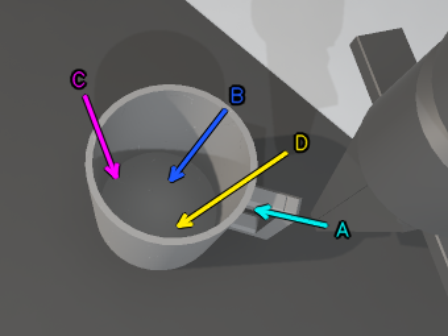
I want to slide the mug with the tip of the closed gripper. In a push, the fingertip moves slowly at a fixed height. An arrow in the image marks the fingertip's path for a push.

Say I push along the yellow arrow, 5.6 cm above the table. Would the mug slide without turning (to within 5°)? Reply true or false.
false
